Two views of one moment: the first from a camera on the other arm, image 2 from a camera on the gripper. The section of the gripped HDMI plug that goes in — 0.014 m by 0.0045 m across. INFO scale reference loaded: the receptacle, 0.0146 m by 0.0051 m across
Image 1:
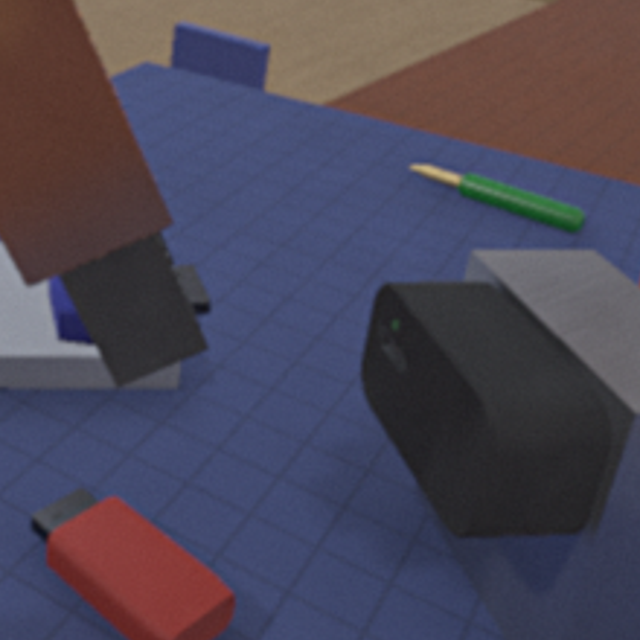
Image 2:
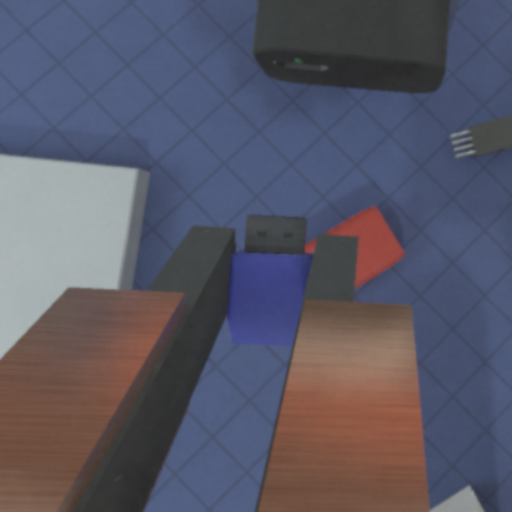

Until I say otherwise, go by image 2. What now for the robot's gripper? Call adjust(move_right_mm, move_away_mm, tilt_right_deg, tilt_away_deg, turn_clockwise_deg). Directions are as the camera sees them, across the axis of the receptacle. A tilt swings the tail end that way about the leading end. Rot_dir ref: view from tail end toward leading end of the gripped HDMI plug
adjust(2.4, 13.5, -2, -5, -2)
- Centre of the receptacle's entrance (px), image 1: (391, 347)
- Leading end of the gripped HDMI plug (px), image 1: (202, 291)
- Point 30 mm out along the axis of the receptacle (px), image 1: (254, 348)
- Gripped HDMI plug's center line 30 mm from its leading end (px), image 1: (55, 304)
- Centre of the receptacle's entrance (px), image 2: (301, 66)
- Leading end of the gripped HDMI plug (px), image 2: (277, 216)
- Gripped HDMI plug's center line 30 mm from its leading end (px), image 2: (269, 338)
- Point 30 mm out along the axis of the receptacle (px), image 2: (291, 172)
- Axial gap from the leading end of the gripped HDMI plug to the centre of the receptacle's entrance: 42.6 mm
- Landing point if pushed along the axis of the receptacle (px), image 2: (293, 49)
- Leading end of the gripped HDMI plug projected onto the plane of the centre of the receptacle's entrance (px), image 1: (403, 290)
